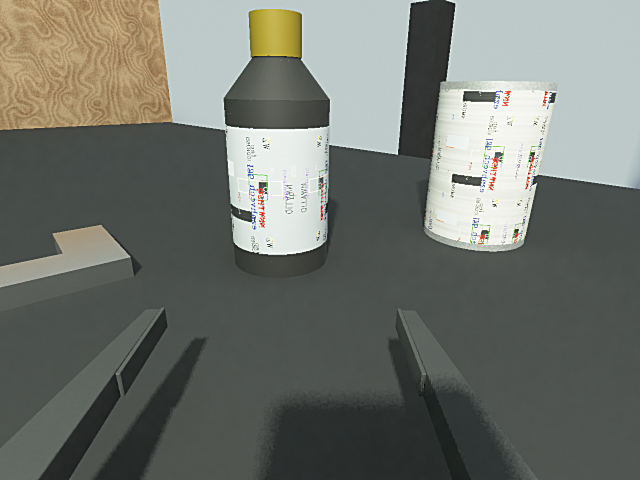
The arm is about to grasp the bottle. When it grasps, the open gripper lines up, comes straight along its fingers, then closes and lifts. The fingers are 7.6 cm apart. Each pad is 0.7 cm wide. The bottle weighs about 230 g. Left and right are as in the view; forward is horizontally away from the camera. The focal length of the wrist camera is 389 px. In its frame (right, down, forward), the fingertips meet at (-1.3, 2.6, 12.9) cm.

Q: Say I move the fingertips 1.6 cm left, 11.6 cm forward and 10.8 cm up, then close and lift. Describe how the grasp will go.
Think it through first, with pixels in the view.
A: Open fingertips: (191, 9) and (340, 12)
Their height above the table: 14.1 cm
Way in: clear.
The fingers overlap it by 0.5 cm from their tips.
They meet a corner or a slope.
That's too steep for friction to hold.
Answer: It slips out as the fingers close.
